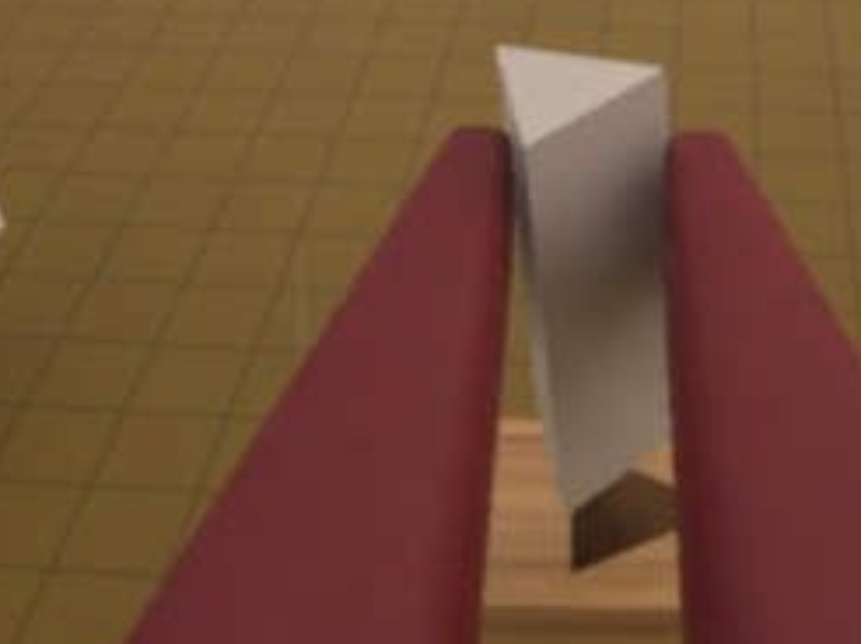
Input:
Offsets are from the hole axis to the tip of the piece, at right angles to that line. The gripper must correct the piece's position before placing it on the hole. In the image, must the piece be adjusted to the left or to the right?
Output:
To the right

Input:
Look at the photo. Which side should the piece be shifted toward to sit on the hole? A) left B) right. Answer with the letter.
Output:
B

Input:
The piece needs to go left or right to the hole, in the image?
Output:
Right

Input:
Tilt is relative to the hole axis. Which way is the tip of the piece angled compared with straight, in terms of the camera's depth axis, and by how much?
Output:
Away from the camera, 4.7°

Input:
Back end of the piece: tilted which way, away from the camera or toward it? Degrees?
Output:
Toward the camera, 4.7°

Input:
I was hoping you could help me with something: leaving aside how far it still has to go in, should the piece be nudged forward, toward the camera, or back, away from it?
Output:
back

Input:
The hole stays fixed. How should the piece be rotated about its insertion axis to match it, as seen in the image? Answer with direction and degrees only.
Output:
clockwise 11.4 degrees

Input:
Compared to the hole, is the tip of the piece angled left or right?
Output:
Right.
